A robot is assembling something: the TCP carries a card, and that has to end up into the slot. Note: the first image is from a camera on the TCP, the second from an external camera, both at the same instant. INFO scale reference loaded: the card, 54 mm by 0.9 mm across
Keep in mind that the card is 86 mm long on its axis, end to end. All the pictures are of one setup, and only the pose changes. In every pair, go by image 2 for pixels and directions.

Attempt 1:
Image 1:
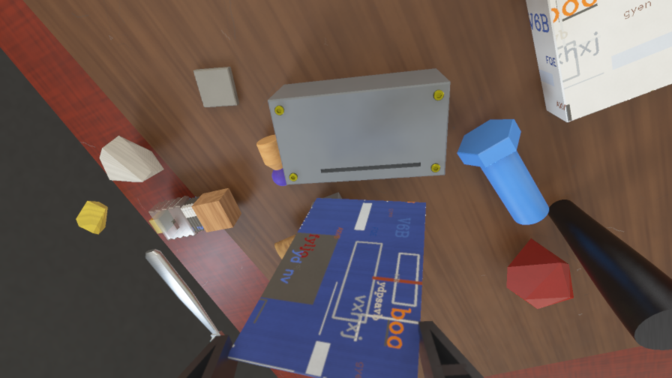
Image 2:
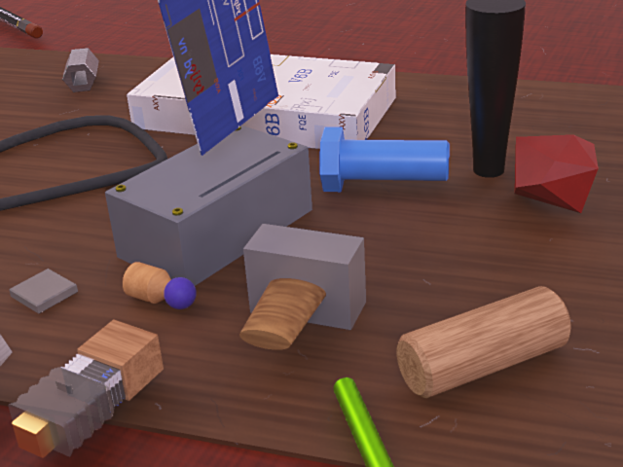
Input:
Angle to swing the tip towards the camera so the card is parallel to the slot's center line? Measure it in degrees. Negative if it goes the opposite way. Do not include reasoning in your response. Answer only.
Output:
7.8
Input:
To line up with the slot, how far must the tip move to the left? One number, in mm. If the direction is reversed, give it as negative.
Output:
2.5
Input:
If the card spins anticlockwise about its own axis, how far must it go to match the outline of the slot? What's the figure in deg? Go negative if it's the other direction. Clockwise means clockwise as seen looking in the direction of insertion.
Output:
0.0
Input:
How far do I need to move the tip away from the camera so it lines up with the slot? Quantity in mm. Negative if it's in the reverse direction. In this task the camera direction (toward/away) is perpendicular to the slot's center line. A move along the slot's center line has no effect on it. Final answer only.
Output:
3.8
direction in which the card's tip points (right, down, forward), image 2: [0.16, 0.76, 0.63]

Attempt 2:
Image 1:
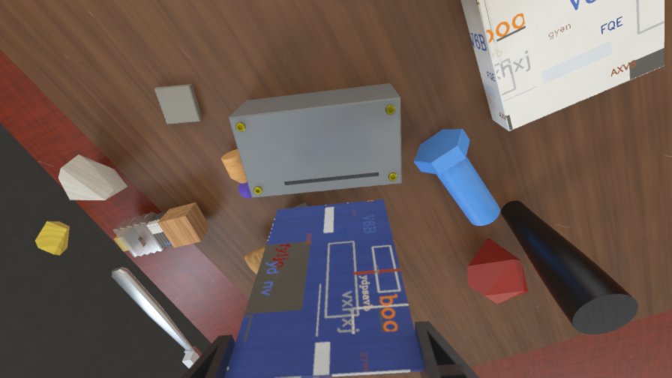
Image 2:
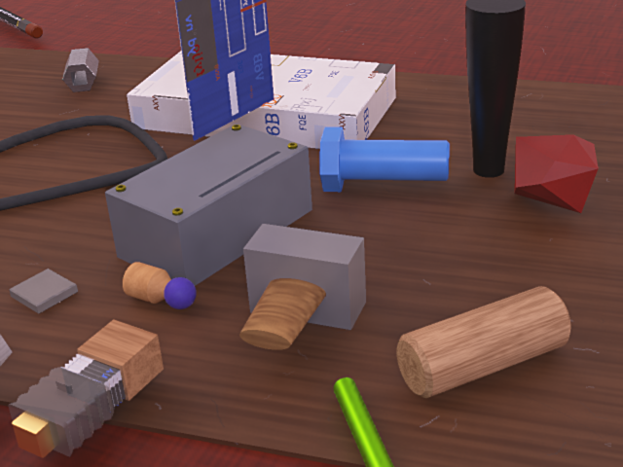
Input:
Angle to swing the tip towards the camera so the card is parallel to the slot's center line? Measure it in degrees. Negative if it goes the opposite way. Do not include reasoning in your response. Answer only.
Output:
0.0
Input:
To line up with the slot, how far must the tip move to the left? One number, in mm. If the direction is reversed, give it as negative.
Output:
0.0
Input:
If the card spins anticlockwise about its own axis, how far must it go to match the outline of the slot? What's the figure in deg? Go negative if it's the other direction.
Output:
0.0
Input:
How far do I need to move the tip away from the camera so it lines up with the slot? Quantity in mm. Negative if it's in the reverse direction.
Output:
0.0
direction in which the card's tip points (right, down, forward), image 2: [0.06, 0.85, 0.52]

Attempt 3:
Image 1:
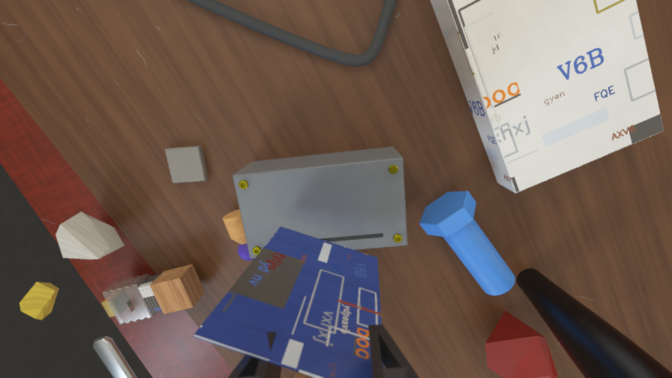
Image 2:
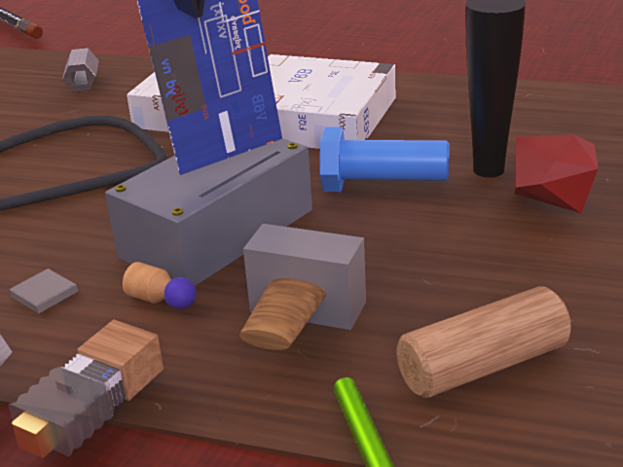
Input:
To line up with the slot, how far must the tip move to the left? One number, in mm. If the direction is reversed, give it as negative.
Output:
-3.4
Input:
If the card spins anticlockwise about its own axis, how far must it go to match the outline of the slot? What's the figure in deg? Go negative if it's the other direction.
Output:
22.9
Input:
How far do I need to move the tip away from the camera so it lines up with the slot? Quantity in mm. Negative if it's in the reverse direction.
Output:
-0.8
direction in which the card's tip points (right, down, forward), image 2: [0.15, 0.84, 0.52]
